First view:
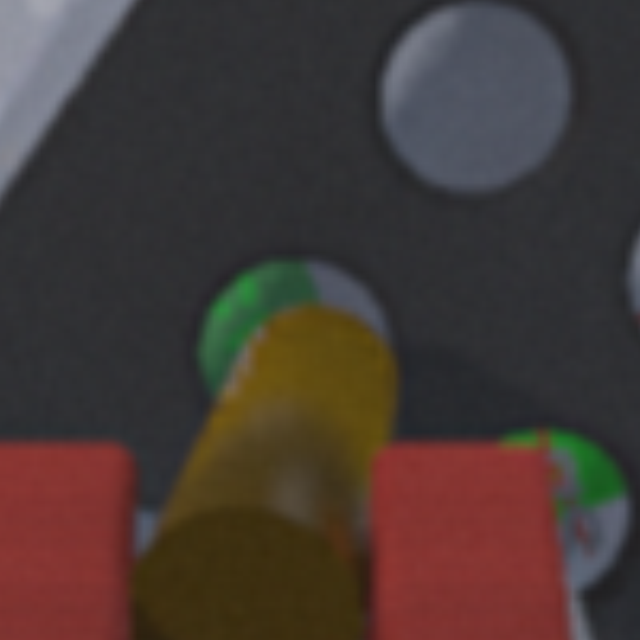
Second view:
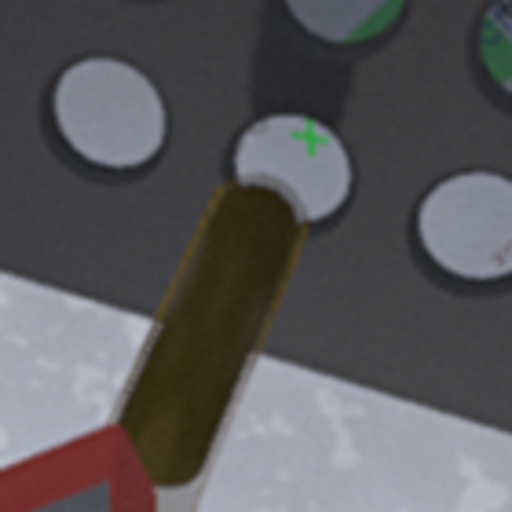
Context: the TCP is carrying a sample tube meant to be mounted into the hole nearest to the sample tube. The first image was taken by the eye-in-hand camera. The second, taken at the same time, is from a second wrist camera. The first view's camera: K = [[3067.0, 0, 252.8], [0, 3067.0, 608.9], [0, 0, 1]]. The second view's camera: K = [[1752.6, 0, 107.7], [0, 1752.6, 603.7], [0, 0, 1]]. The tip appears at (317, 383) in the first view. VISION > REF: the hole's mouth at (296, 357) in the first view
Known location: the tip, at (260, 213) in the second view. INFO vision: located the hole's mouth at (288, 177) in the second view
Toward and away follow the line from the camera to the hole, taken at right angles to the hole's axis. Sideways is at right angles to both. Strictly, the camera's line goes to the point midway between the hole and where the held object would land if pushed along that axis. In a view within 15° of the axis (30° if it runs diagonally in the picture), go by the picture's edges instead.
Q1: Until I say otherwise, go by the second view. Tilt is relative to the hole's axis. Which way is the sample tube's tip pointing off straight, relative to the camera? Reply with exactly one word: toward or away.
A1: toward

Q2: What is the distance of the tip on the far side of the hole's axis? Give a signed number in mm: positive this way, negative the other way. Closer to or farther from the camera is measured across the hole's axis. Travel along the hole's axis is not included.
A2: 0

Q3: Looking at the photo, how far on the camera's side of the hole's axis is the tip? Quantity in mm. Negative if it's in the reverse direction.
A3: 0

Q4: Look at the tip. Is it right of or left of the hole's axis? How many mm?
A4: Left, 1 mm

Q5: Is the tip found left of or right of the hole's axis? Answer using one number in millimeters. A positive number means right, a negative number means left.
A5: -1
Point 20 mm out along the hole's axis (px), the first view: (318, 425)
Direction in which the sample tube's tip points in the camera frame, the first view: [0.07, -0.23, 0.97]
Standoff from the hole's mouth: 10 mm
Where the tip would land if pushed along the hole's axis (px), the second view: (281, 173)
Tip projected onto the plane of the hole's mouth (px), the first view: (306, 349)
